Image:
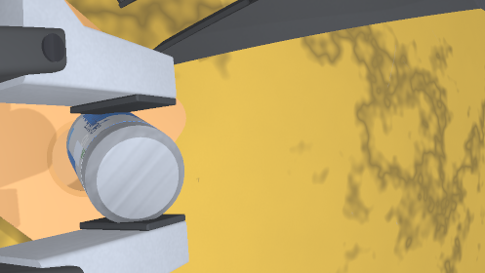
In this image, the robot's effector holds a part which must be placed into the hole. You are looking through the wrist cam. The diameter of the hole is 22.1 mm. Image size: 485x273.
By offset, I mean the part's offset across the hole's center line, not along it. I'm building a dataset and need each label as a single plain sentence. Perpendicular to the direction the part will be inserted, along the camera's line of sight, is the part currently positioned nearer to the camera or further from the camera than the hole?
It is positioned nearer to the camera.
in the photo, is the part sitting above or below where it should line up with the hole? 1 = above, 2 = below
1
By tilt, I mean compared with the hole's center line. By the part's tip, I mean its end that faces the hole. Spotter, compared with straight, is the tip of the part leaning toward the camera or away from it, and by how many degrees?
Away from the camera, 11°
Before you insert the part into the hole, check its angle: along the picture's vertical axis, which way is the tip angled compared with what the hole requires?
Up
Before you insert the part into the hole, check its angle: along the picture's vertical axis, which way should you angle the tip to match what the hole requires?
Down
